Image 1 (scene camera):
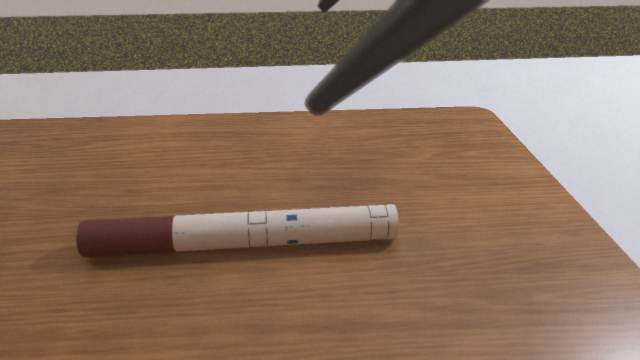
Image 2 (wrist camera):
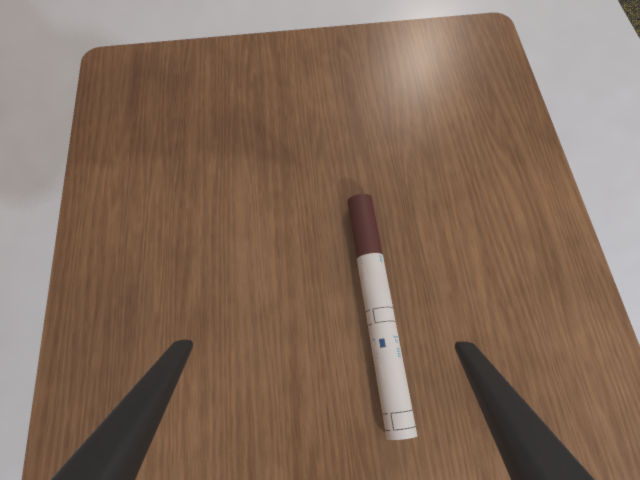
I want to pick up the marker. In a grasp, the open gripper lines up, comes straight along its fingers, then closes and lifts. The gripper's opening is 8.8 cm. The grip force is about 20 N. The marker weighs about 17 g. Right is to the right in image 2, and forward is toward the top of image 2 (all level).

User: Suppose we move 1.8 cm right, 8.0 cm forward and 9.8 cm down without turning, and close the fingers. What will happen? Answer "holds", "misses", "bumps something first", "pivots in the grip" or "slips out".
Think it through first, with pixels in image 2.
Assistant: Open fingertips: [282, 235] and [420, 235]
Their height above the table: 0.4 cm
Way in: clear.
The fingers overlap it by 1.9 cm from their tips.
Width at the pads: 1.6 cm
Once gripped, the pads press on it about 15° from head-on.
Weight: about 17 g
Center of mass: [378, 305]
The pads can hold that.
Answer: holds

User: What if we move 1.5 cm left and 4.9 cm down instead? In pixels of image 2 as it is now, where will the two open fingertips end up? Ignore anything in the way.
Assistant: [193, 357] and [388, 358]

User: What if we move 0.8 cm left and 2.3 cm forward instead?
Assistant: [177, 278] and [423, 279]
